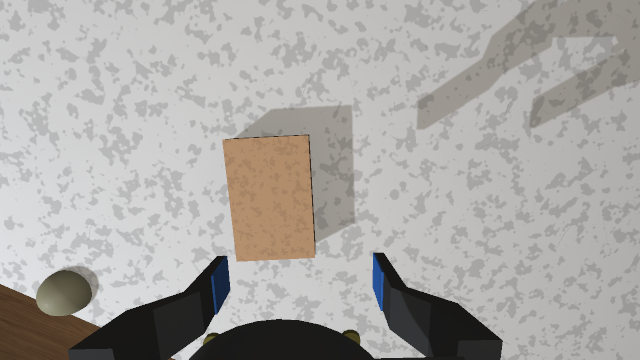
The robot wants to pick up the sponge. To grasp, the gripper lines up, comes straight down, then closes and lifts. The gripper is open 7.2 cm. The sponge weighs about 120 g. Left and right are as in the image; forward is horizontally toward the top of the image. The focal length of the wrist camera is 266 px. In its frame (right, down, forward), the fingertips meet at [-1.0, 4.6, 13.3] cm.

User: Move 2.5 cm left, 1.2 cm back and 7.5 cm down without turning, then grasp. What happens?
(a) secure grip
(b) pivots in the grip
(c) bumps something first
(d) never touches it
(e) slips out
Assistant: a
